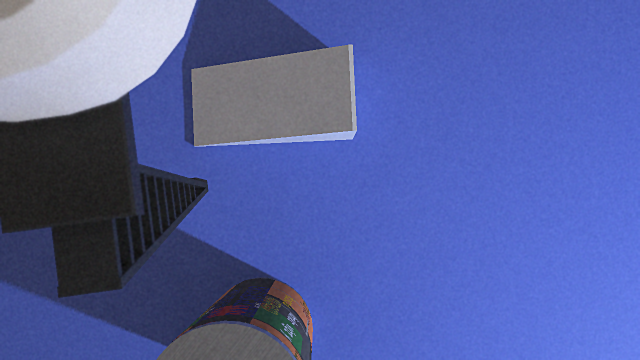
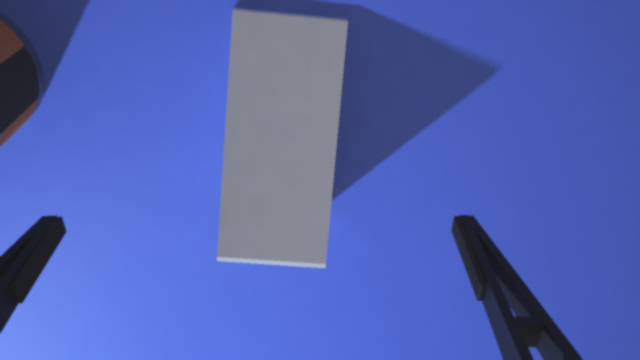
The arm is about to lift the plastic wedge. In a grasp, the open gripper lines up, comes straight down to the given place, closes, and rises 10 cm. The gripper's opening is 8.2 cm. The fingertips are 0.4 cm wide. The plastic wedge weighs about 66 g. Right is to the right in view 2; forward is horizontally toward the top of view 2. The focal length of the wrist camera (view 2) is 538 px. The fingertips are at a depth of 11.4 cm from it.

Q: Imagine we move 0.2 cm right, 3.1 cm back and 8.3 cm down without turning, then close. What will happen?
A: It's held firmly, and lifts cleanly.

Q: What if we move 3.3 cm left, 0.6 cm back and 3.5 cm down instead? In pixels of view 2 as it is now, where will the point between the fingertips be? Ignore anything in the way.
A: (149, 165)

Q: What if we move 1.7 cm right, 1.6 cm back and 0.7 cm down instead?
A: (338, 258)

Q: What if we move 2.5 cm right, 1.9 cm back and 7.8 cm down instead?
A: (350, 133)
